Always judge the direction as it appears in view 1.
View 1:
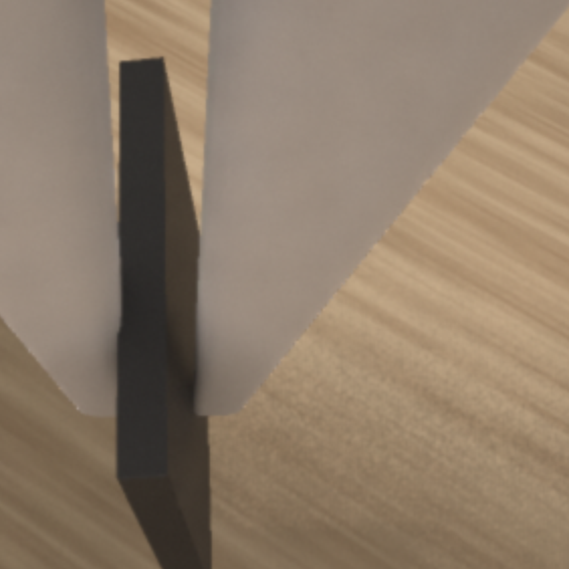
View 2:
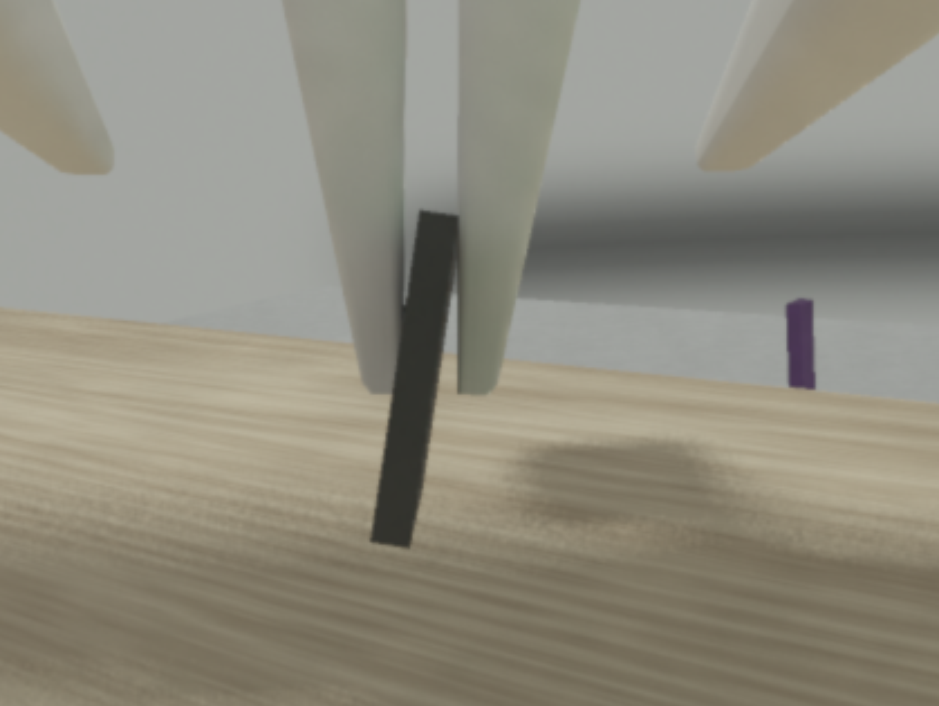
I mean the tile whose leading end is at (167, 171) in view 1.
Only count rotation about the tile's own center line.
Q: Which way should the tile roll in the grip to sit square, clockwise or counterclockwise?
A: clockwise
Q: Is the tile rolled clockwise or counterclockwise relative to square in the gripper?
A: counterclockwise
